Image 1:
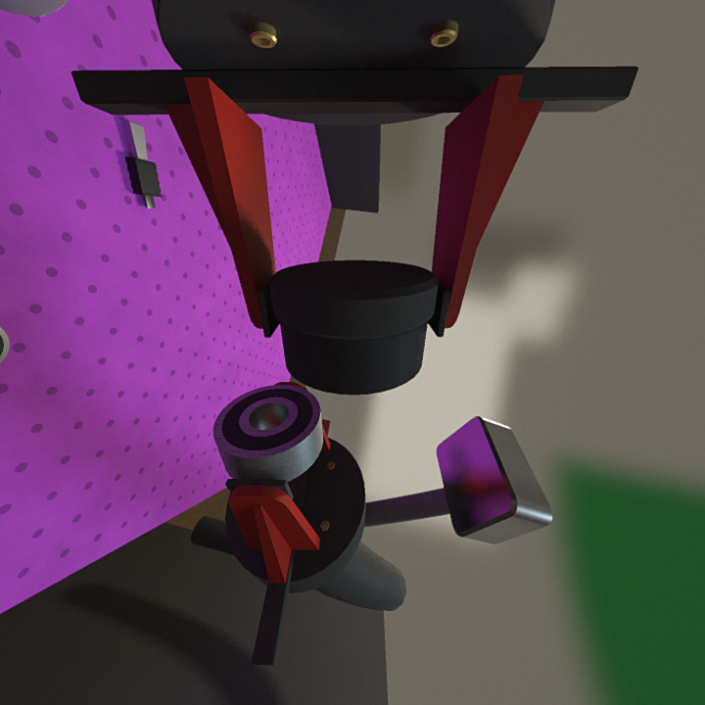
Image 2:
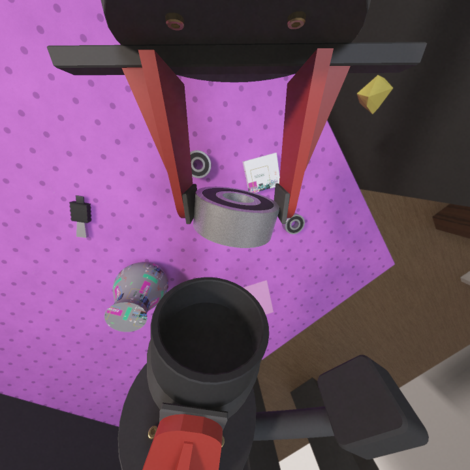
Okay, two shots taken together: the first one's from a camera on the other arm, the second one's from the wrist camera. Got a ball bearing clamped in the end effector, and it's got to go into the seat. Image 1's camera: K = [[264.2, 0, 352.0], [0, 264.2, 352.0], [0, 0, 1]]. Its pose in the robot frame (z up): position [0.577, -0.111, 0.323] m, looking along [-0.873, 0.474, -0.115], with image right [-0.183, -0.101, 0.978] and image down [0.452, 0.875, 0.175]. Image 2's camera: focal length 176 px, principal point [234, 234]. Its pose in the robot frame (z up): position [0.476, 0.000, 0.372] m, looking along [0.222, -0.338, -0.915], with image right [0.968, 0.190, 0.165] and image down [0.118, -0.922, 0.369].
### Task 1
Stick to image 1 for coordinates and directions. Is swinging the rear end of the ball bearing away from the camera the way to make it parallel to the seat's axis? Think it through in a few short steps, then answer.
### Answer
Leading end at [269, 415]
10 mm back along its center line: [272, 432]
If it were straight, that would be at [272, 432]
The difference has a component of 0.5 px away from the camera
At about 1.6 px/mm, that's 0.5 / 1.6 = 0.3 mm
Its rear end leans asin(0.3 / 10) = 2° that way, so its leading end points toward the camera
So: No
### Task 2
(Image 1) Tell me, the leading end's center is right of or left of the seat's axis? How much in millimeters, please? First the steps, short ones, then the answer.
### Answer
Leading end at [269, 415], seat at [353, 355]
Gap along the axis ≈ 28.2 mm
Pushed straight in, it lands at [258, 357]
Its miss has a component of 95.5 px left
Scale that way ≈ 2.65 px/mm
Offset = 95.5 / 2.65 = 36.0 mm
So: Left, 36.0 mm
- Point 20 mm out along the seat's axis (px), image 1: [353, 397]
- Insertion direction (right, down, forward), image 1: [0.00, -0.89, -0.46]
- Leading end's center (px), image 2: [232, 227]
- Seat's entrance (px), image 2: [213, 315]
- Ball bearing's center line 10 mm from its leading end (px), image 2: [236, 210]
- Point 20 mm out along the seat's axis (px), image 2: [221, 281]
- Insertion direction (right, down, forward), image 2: [-0.21, 0.88, 0.43]
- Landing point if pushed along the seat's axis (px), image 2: [224, 267]
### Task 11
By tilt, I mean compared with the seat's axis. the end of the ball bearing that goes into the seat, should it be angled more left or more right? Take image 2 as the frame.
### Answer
left
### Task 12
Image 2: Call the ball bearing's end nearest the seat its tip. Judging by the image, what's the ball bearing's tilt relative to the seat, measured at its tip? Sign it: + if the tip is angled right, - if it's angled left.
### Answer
2°
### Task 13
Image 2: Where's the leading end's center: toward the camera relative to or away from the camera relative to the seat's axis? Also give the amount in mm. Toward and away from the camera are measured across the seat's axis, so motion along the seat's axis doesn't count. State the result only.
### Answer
Away, 36.5 mm
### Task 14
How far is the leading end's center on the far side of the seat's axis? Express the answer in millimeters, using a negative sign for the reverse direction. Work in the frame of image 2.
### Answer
36.5
